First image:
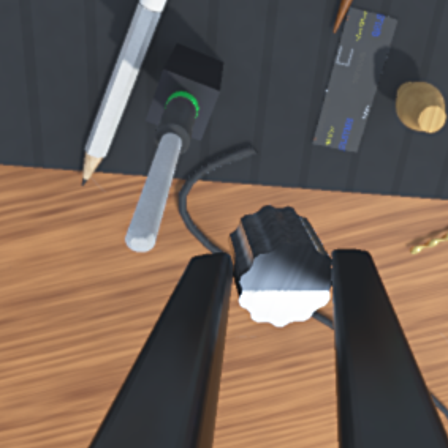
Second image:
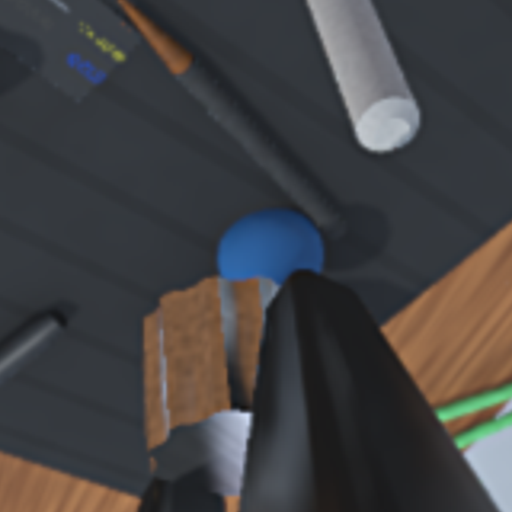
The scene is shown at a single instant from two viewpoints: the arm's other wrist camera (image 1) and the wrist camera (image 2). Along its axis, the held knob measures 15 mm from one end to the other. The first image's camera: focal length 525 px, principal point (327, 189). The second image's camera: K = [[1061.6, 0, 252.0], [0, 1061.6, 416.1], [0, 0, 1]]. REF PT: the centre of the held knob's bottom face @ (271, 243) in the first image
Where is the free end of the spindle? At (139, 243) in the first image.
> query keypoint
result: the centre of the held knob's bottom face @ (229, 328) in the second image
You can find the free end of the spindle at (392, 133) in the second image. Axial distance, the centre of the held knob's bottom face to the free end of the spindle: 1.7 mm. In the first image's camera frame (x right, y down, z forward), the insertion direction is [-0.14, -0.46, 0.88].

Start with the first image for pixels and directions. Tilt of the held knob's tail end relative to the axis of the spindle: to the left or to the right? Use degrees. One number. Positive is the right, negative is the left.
+9

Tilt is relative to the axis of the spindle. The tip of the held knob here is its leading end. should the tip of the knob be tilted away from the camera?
no

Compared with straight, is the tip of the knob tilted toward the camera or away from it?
The tip is tilted 3° away from the camera.
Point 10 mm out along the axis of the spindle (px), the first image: (129, 273)
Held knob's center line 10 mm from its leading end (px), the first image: (282, 270)
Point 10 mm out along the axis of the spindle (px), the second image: (421, 206)
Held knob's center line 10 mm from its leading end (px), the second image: (237, 412)
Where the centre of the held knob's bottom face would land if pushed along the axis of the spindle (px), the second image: (226, 316)
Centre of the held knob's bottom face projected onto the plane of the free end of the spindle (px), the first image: (270, 239)
